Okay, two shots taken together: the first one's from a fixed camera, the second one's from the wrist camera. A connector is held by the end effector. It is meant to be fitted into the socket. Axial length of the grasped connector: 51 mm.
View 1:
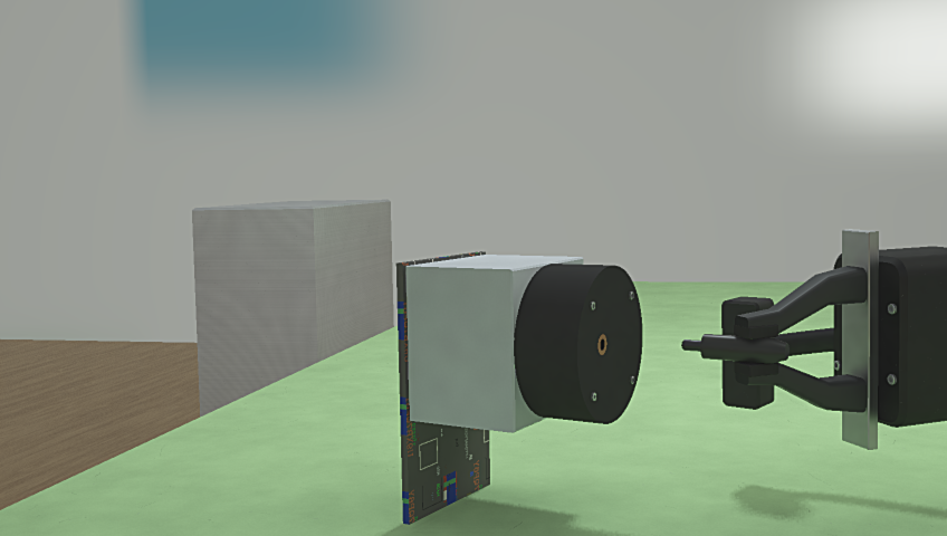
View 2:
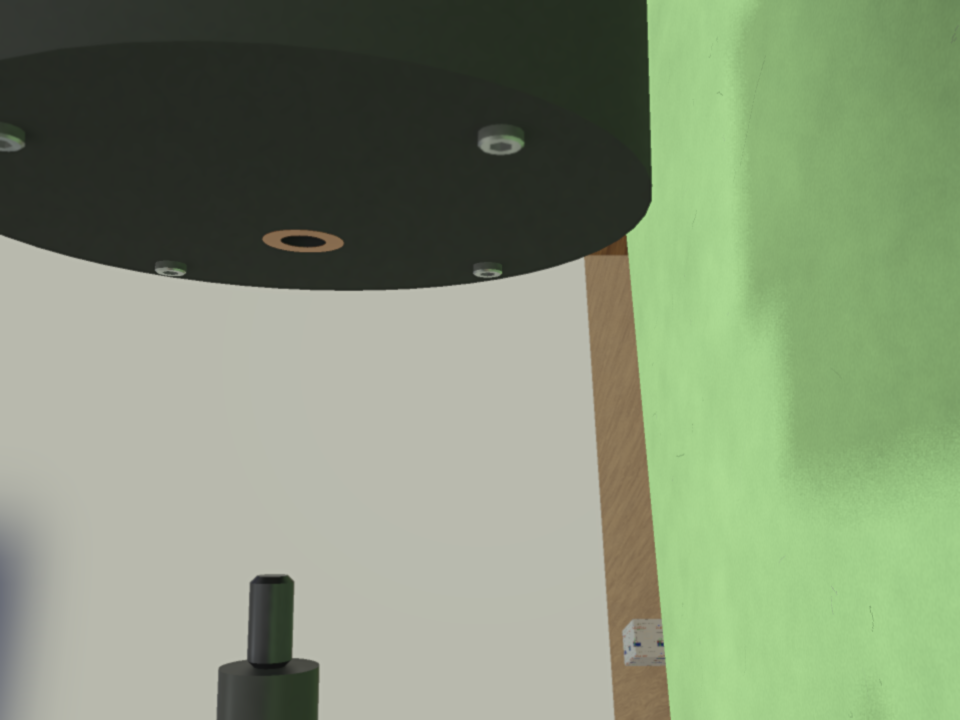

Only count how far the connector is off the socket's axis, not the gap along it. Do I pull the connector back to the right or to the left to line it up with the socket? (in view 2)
right
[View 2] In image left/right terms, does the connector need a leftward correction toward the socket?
No
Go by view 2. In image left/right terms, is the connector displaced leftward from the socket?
Yes
